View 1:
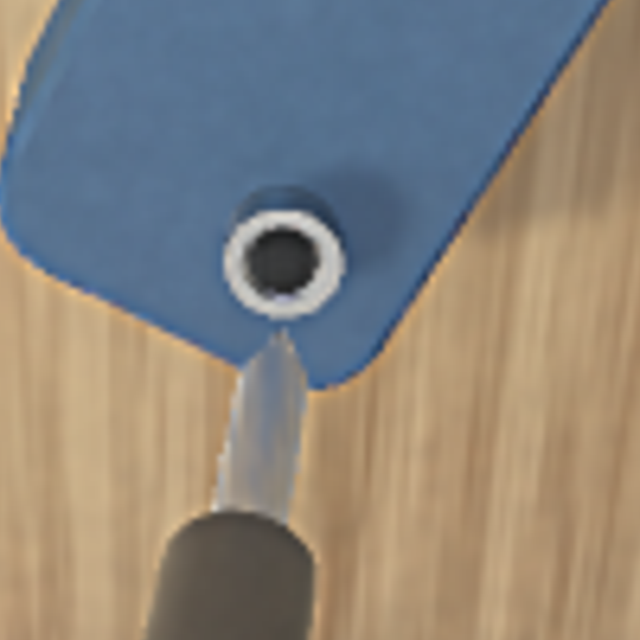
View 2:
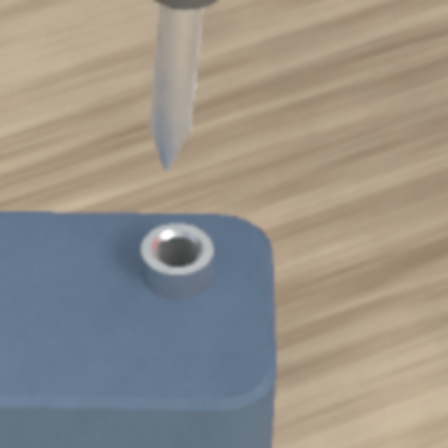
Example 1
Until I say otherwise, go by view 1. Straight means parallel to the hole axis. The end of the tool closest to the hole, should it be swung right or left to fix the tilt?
It should be swung left.

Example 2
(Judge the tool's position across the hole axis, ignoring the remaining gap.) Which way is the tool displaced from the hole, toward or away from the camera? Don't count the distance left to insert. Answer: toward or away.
toward

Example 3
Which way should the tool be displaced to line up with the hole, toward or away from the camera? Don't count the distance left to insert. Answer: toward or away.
away

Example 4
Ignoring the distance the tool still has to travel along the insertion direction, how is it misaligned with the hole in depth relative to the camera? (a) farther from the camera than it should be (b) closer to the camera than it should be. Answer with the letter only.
b

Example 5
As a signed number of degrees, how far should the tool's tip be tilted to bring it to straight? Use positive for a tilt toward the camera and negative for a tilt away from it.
-2°

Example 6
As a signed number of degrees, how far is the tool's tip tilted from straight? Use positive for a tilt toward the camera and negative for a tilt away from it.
+2°
